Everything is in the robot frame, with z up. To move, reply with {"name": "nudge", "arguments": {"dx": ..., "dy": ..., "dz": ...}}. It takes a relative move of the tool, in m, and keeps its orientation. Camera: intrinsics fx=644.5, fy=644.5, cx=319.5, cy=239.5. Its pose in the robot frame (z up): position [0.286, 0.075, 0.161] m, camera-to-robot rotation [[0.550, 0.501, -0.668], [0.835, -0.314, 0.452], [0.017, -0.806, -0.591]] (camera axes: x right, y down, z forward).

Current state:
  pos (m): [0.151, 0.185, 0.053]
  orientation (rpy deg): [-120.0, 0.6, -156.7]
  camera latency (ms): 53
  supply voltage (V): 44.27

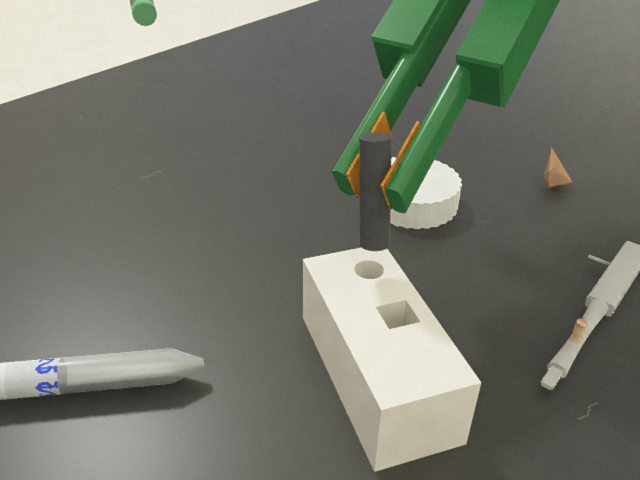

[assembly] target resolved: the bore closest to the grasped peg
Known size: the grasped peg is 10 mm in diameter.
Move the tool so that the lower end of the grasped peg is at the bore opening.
{"name": "nudge", "arguments": {"dx": -0.002, "dy": 0.000, "dz": -0.012}}

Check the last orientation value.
[-120.0, 0.6, -156.7]
